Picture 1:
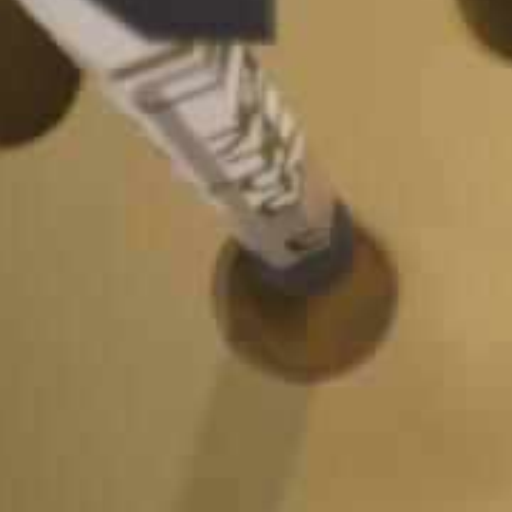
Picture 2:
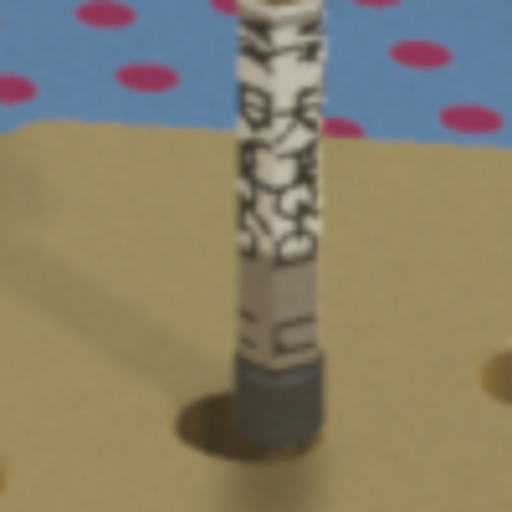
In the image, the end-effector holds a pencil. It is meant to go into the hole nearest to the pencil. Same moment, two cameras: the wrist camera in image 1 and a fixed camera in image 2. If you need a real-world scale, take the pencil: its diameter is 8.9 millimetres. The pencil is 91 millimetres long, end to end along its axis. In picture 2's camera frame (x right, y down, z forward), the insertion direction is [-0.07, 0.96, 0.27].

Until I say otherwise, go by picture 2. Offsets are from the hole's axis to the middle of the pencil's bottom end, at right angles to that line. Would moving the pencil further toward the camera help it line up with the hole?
No
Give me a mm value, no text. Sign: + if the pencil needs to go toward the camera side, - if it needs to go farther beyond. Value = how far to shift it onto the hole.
-2
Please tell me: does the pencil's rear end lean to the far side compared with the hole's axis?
No
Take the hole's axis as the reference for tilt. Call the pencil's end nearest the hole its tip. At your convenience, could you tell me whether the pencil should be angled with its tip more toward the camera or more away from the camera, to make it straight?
Toward
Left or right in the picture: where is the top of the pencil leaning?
Left
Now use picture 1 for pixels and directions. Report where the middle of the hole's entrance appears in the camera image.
(305, 289)
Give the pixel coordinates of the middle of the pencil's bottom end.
(306, 244)
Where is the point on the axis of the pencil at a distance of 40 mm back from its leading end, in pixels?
(176, 70)
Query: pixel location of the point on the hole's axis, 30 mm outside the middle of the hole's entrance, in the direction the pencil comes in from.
(156, 182)
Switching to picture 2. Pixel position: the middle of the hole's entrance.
(248, 420)
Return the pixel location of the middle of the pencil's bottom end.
(279, 427)
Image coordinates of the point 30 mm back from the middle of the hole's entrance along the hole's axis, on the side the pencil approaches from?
(269, 140)
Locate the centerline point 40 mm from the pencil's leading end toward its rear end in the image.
(280, 74)
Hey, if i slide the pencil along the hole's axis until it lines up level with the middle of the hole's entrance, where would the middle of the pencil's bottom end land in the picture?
(278, 433)
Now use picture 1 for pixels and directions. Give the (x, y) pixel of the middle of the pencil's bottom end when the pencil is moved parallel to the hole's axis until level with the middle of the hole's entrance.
(308, 246)
